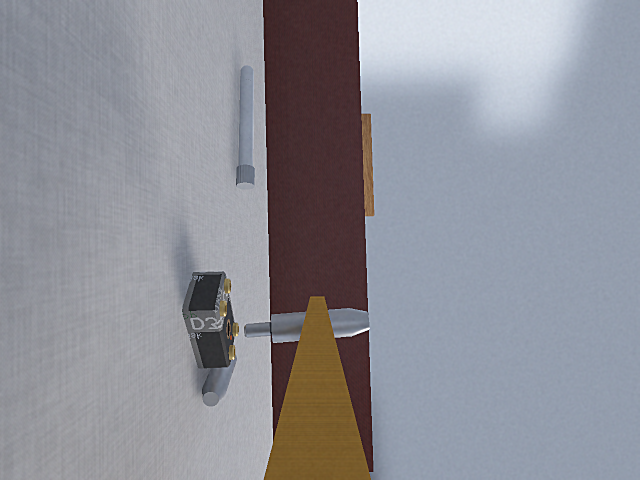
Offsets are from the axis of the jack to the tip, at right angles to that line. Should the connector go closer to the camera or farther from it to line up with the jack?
Farther

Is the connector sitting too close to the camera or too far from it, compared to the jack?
Too close

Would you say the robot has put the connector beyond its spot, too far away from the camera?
No

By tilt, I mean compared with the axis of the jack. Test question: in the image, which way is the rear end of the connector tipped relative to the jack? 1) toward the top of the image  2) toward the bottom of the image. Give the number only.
1

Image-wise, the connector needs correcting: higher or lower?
Higher
